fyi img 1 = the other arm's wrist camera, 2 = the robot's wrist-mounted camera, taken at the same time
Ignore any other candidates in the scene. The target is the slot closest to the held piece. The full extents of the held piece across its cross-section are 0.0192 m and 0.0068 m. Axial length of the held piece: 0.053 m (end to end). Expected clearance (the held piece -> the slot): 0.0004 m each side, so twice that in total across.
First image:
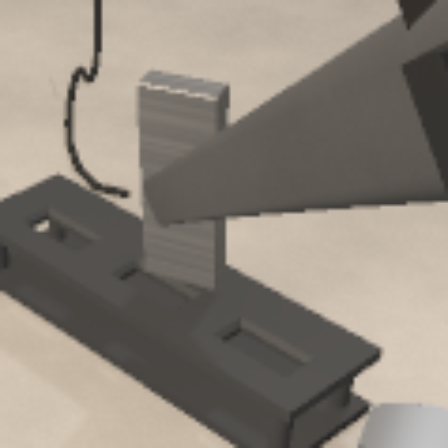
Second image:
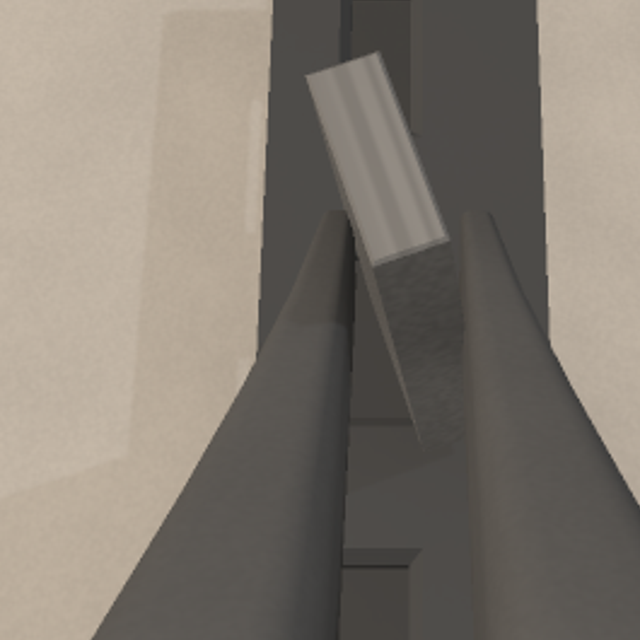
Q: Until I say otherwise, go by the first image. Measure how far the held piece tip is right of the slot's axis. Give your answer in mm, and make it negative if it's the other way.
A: +7.6
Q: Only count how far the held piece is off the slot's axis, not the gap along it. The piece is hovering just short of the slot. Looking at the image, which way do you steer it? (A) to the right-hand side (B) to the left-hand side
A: B
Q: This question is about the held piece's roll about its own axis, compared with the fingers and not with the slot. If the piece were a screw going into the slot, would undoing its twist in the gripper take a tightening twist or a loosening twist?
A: It would take a tightening twist of 18 degrees.
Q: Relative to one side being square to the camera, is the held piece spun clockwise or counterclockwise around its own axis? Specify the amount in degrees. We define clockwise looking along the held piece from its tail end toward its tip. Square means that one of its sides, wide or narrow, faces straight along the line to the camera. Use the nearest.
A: Clockwise, 26°
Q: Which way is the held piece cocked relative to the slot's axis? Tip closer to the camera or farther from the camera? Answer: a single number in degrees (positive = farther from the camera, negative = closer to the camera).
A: +4
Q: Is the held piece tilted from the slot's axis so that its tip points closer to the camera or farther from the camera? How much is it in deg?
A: Farther, 4°
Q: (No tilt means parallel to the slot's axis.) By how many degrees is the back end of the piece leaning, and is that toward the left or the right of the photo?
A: 3°, toward the left.
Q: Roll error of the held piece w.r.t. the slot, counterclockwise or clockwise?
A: Counterclockwise
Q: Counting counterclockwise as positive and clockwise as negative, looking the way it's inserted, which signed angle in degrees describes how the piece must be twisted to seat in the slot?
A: -18°
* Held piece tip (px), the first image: (184, 274)
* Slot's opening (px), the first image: (154, 283)
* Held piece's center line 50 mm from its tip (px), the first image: (182, 96)
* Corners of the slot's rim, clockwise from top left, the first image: (117, 273), (138, 262), (193, 293), (172, 305)
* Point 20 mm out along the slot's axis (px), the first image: (157, 216)
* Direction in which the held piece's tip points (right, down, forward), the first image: [0.10, 0.67, 0.73]
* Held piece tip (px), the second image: (425, 365)
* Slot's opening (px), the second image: (377, 330)
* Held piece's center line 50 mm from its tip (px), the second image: (379, 170)
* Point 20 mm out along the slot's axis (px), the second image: (374, 261)
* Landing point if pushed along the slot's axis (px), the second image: (425, 373)
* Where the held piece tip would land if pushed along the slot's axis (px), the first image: (184, 283)
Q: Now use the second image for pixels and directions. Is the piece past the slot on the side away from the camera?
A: No
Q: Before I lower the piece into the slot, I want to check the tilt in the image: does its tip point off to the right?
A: Yes
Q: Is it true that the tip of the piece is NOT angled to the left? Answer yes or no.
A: yes
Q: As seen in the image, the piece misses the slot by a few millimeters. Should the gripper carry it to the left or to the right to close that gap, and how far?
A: To the left, 5.4 mm
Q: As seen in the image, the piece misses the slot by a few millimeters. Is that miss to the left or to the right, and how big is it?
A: To the right, 5.4 mm
